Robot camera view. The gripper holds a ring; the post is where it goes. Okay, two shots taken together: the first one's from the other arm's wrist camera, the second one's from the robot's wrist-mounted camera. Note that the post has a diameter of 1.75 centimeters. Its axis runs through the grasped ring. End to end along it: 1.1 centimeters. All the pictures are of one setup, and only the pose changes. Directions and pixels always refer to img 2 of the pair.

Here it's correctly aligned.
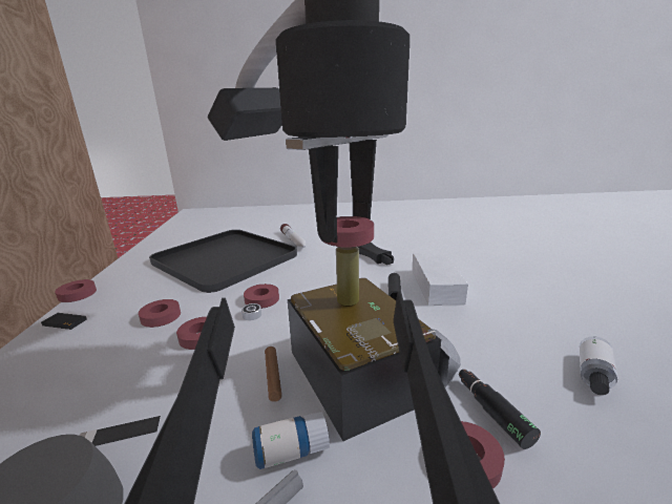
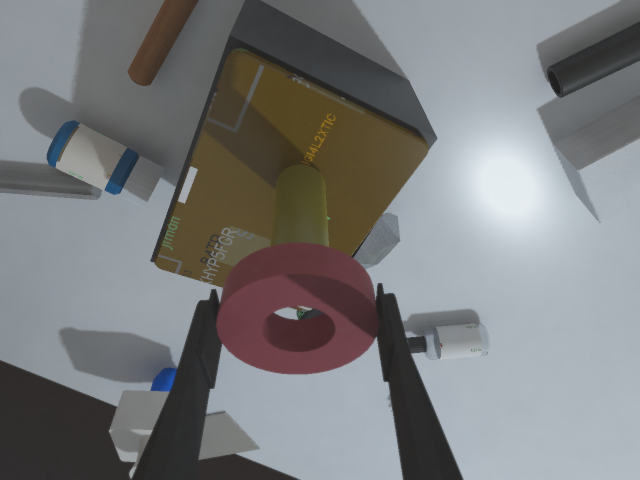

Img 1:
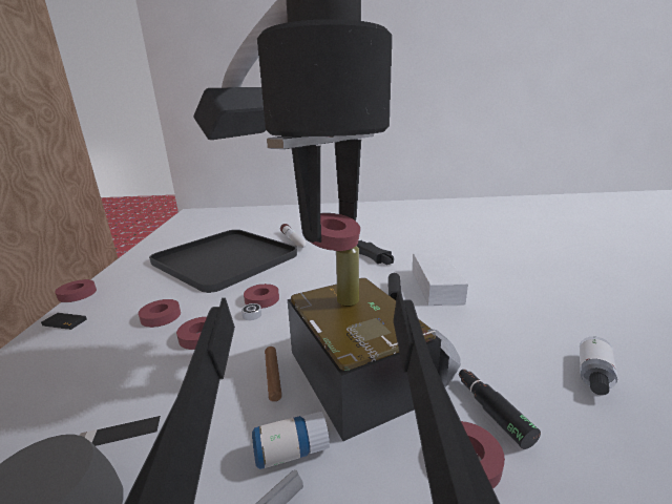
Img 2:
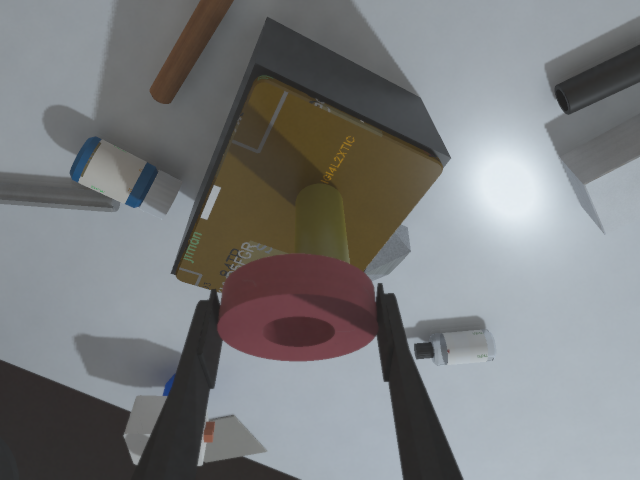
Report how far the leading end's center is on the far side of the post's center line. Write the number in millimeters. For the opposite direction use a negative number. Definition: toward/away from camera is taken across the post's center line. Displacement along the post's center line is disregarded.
-9.1

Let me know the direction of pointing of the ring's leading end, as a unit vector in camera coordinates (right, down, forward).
[-0.02, -0.80, 0.60]

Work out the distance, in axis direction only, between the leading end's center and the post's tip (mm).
7.7

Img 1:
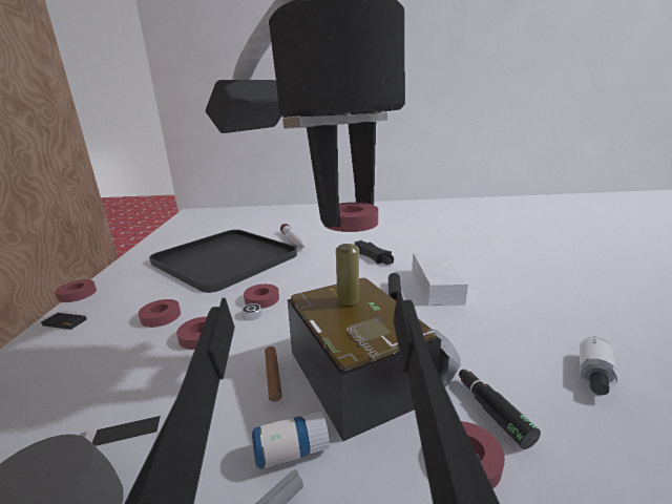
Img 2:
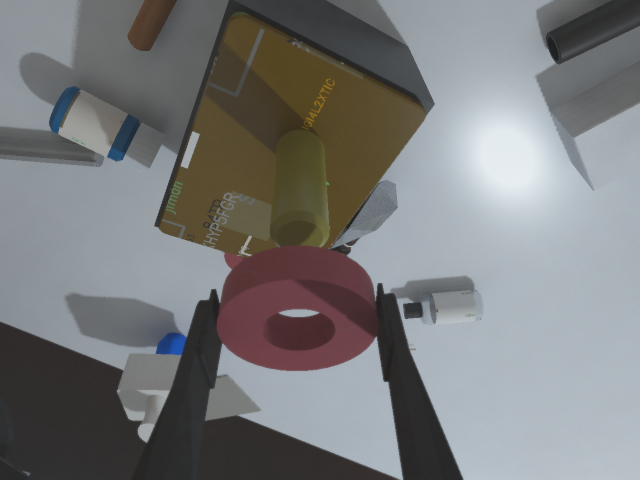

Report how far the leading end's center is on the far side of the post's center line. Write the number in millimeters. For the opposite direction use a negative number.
+3.5

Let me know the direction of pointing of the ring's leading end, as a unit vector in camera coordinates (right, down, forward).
[-0.04, -0.69, 0.72]

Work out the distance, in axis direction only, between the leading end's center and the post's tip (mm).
18.8

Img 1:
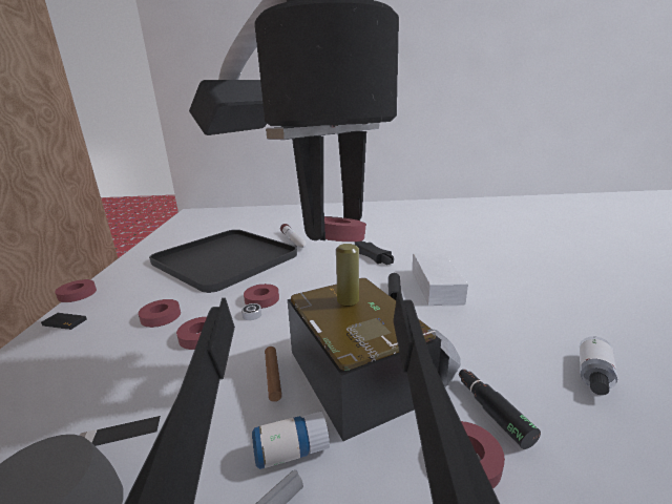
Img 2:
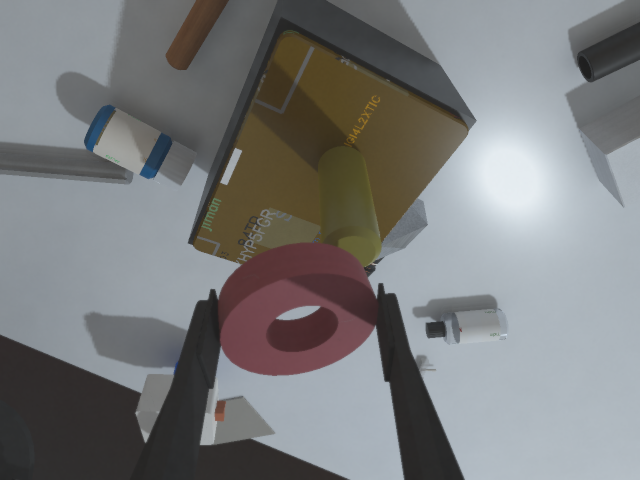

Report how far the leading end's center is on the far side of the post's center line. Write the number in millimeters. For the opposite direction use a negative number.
+1.7

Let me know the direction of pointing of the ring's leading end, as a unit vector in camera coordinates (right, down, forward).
[-0.24, -0.65, 0.72]

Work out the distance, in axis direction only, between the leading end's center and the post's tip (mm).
13.9

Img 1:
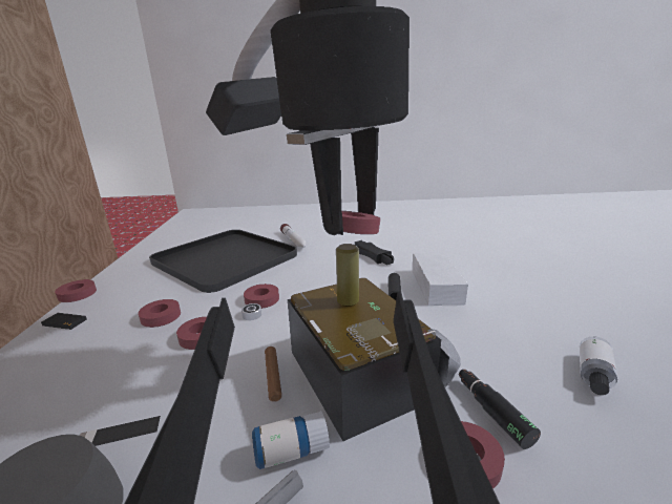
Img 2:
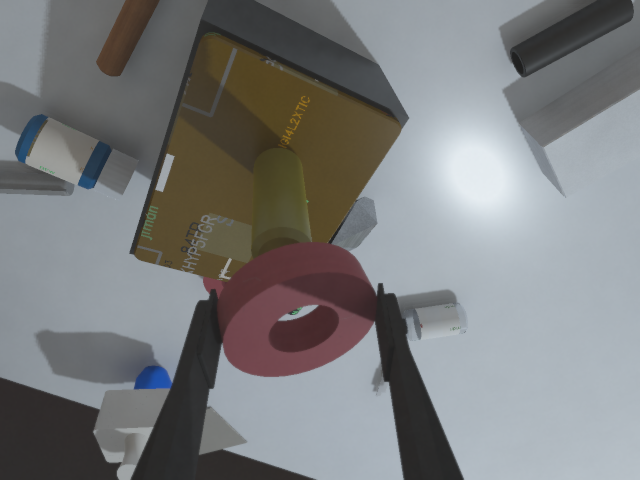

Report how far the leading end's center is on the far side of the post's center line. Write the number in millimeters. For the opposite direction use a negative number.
+2.6

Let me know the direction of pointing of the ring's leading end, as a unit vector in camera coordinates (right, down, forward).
[-0.32, -0.64, 0.70]

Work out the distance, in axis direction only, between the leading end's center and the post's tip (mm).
13.8

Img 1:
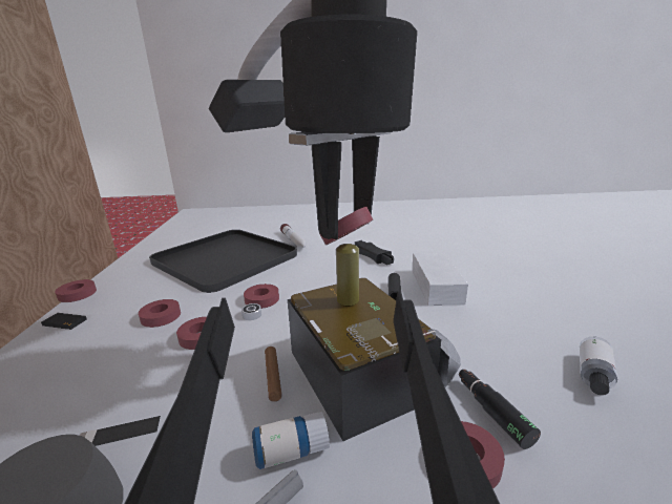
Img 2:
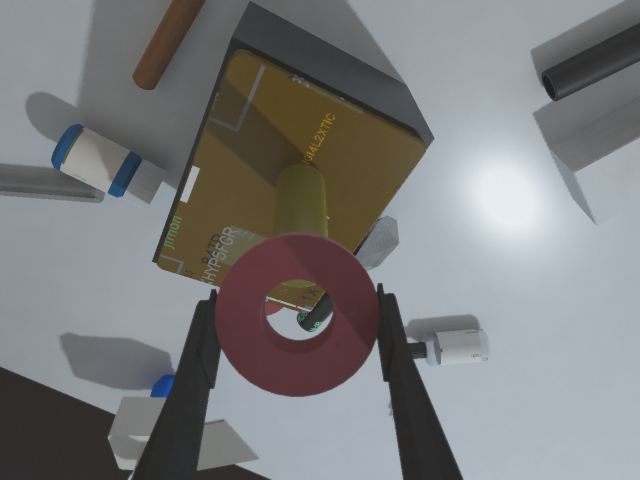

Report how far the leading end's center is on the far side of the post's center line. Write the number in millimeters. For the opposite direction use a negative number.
+2.1

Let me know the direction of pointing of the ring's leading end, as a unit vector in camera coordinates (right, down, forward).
[-0.03, -0.07, 1.00]

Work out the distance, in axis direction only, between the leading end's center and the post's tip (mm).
11.3
